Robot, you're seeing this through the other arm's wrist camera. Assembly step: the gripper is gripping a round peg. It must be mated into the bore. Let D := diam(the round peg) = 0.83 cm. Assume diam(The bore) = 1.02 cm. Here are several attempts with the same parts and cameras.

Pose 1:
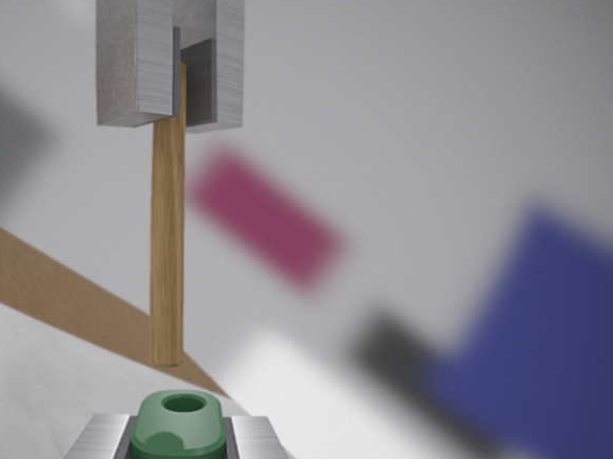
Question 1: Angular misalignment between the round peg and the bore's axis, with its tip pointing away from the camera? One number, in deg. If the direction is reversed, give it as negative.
-7

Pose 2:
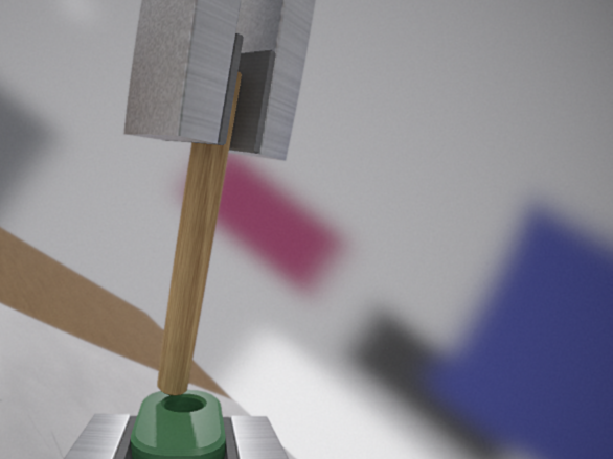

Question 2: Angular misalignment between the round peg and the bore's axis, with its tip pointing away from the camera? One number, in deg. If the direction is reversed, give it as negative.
10

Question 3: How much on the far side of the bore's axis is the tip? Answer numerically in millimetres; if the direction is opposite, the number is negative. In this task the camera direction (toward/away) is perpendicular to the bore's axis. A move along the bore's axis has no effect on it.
4.5

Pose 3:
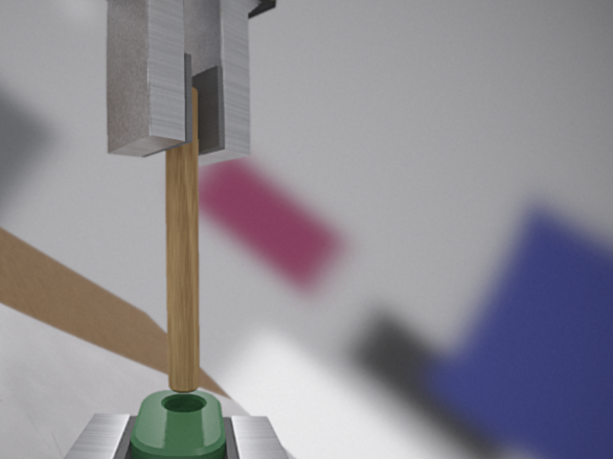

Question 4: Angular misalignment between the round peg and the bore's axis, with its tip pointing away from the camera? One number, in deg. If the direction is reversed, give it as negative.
-4

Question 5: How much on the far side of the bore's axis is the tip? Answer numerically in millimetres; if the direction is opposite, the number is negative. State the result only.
3.8

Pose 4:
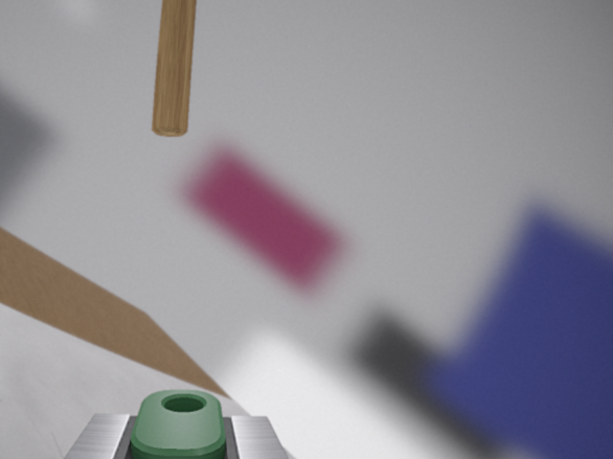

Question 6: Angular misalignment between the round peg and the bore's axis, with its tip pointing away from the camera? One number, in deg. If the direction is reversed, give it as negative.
4

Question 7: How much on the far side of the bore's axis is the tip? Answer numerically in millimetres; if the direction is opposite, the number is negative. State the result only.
-2.6

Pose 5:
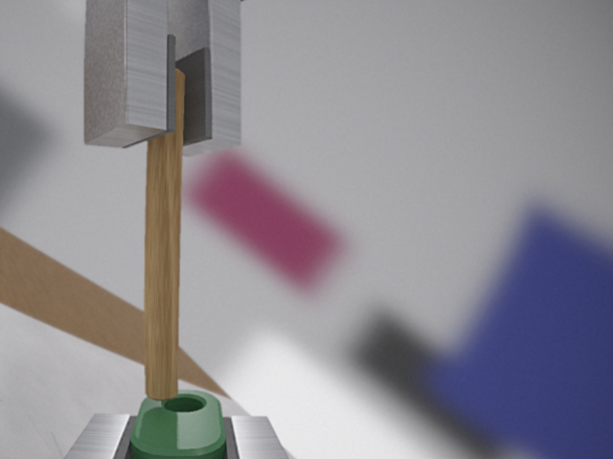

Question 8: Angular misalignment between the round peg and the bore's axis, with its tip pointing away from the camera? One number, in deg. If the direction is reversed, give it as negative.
0

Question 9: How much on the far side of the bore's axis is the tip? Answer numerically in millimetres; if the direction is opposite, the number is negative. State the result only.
-1.1

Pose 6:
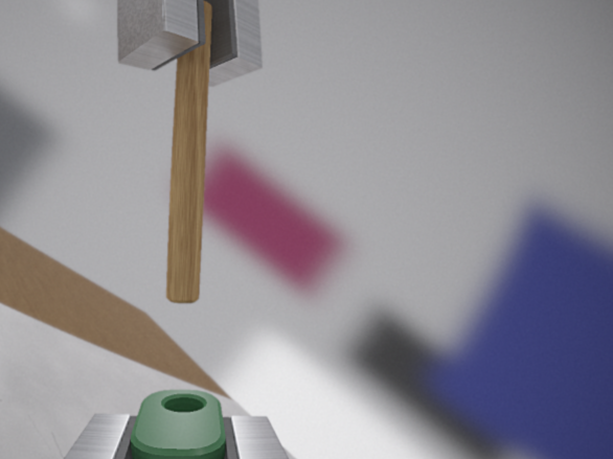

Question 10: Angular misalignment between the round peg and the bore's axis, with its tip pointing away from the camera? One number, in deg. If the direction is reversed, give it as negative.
0

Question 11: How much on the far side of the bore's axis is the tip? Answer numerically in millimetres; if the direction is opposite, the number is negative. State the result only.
3.5

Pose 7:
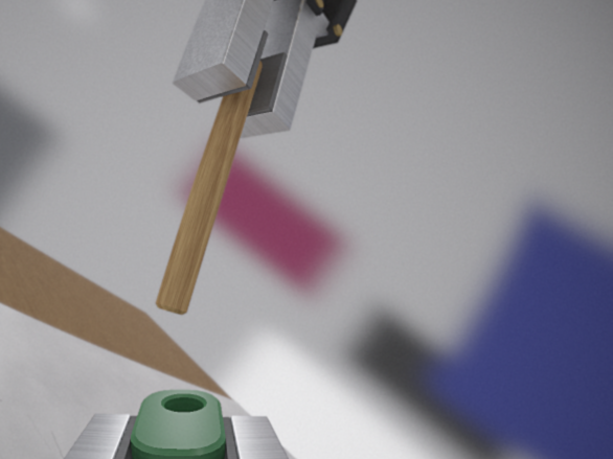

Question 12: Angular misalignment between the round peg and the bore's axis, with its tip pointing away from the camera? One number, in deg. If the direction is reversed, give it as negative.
-14

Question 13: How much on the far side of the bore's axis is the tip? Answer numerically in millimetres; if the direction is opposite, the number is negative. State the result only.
3.2

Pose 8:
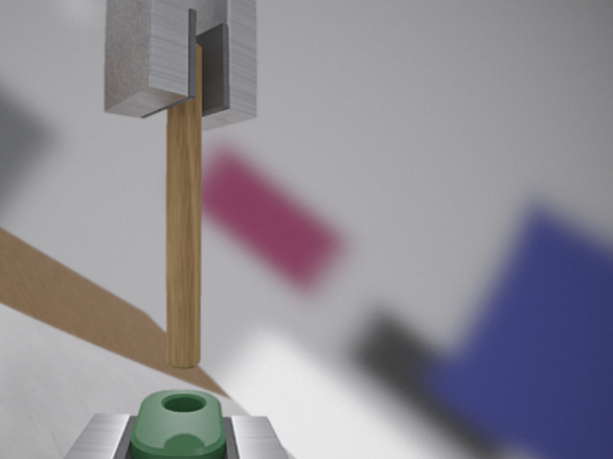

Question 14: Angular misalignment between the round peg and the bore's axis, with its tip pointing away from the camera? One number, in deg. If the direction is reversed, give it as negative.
0

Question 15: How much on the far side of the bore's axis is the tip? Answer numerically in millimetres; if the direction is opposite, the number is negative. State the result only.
0.0
